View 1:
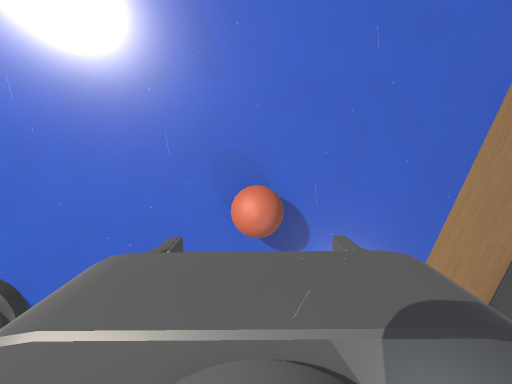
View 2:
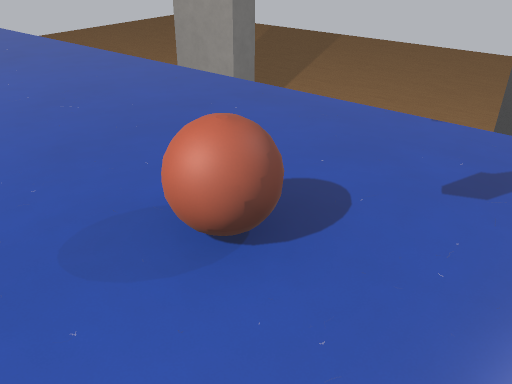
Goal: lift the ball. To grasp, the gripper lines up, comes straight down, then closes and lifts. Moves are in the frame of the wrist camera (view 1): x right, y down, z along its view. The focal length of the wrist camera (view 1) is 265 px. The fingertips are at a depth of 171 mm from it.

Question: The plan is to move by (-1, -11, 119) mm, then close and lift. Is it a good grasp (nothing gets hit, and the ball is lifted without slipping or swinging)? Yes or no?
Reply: Yes

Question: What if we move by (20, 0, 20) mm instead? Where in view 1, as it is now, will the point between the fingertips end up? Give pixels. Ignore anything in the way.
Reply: (284, 245)

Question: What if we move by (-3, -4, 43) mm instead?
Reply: (253, 234)
